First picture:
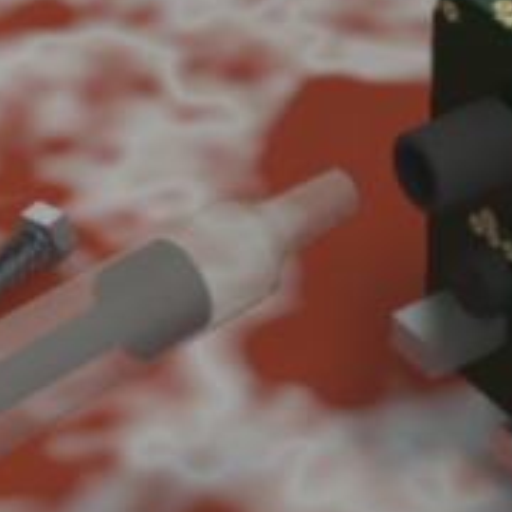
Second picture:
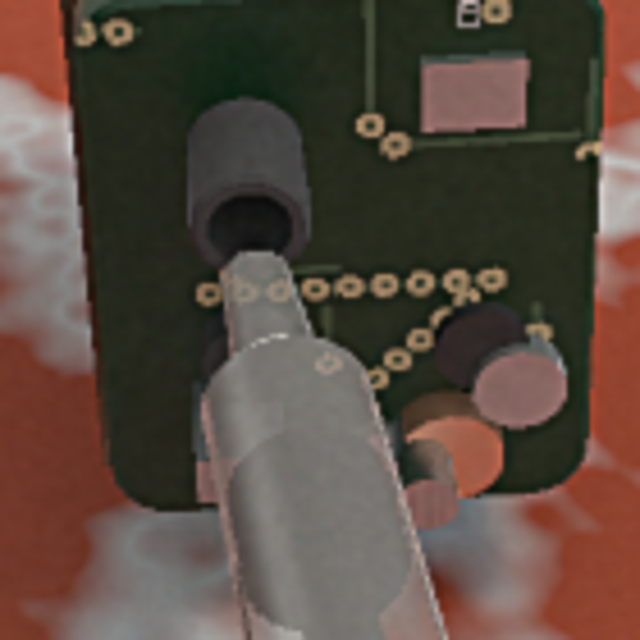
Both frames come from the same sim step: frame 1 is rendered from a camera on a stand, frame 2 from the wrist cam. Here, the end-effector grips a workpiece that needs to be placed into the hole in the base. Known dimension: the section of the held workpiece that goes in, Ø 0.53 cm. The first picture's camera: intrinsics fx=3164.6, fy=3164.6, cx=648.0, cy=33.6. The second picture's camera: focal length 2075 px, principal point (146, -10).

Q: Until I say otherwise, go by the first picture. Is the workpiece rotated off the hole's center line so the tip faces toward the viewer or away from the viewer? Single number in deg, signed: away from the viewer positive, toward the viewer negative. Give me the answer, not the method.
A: +3.1

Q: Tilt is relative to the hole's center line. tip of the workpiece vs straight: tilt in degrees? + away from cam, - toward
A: +3.1°
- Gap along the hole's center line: 8.2 mm

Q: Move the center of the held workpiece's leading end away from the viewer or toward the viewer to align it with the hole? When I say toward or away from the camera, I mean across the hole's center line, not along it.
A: Away
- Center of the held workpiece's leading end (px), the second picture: (255, 278)
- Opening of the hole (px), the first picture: (415, 175)
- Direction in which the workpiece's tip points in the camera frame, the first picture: [0.69, -0.40, 0.60]
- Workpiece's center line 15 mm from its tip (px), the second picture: (295, 441)
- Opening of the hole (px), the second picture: (250, 229)
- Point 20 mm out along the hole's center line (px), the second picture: (265, 427)
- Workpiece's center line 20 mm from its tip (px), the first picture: (169, 290)
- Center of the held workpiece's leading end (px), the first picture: (343, 190)
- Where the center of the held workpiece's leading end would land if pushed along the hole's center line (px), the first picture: (416, 158)
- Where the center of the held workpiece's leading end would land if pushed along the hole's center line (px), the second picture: (249, 204)
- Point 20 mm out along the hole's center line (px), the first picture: (234, 255)

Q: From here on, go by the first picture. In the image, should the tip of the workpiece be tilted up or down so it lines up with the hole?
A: down

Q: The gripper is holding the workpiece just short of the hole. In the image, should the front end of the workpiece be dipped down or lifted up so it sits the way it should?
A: down
